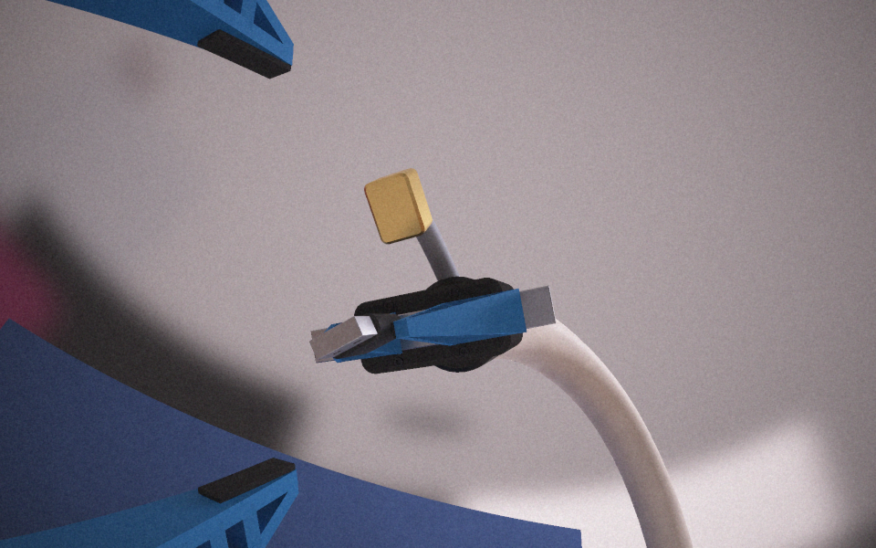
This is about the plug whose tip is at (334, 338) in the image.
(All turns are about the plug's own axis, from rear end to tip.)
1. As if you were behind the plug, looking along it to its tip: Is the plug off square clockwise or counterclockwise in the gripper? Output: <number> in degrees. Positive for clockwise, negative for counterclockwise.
17
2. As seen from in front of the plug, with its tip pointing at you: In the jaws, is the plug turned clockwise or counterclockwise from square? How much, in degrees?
Counterclockwise, 17°
